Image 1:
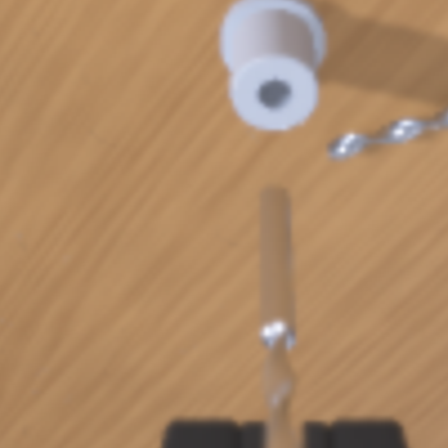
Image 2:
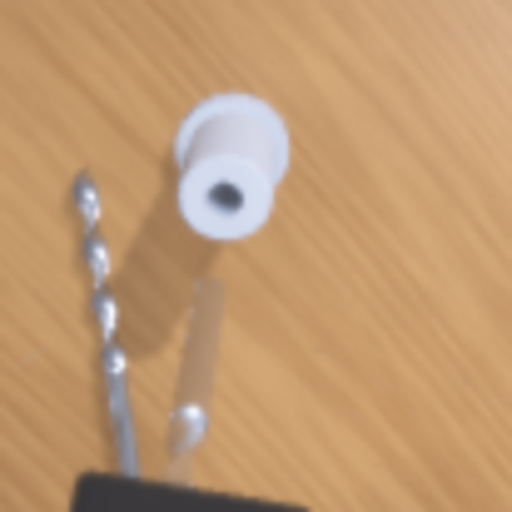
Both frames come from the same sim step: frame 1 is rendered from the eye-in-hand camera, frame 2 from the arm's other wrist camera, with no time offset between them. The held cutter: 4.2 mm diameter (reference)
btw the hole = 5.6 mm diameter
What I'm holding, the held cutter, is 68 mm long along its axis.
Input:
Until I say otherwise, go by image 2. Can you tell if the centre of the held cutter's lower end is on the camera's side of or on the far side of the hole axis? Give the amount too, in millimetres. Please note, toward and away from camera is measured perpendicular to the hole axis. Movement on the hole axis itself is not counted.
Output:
Camera's side, 0.6 mm
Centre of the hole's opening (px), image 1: [275, 94]
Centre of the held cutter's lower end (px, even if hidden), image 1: [274, 195]
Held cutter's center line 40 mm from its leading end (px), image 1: [280, 395]
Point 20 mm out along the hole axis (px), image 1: [277, 160]
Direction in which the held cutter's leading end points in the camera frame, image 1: [-0.01, -0.75, 0.66]
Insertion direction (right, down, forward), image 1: [-0.01, -0.75, 0.66]
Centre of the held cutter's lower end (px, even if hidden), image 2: [210, 289]
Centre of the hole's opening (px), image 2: [224, 199]
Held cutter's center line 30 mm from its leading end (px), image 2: [189, 422]
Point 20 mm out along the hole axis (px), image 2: [214, 261]
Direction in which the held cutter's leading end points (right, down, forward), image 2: [0.11, -0.66, 0.74]
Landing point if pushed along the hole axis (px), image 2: [225, 195]
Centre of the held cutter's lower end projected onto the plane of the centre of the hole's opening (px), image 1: [271, 94]
